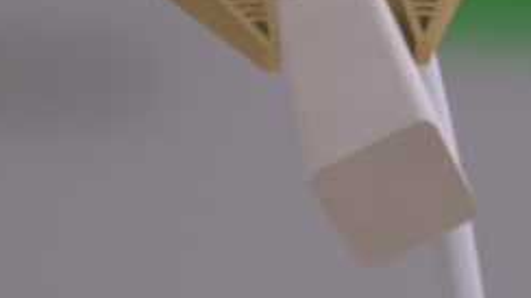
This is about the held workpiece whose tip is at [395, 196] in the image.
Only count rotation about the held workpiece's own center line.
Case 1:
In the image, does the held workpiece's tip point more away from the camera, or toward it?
Toward
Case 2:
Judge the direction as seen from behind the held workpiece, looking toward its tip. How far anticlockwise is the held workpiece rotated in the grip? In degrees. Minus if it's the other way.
-28
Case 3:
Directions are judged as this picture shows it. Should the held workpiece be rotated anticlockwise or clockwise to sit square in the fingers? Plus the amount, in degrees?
Clockwise, 28 deg
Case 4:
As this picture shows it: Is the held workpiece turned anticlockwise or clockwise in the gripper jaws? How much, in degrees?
Anticlockwise, 28 deg
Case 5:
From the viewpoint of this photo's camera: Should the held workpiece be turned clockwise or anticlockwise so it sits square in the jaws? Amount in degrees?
Clockwise, 28 deg
